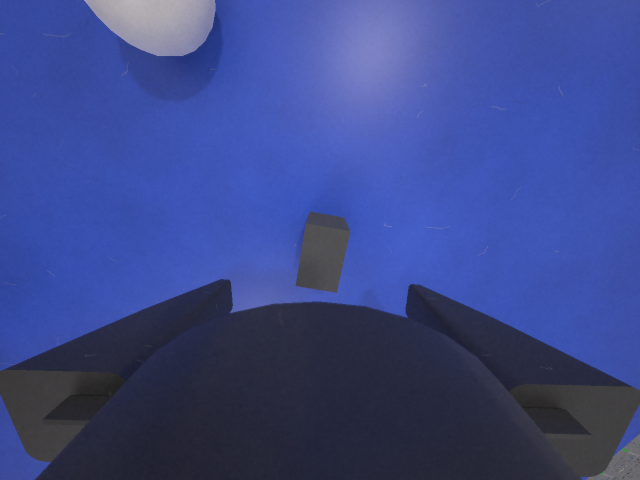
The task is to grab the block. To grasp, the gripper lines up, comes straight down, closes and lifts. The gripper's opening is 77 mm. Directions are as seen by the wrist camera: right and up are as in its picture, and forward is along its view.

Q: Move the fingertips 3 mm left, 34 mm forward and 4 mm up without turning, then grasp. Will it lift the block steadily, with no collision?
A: Yes.
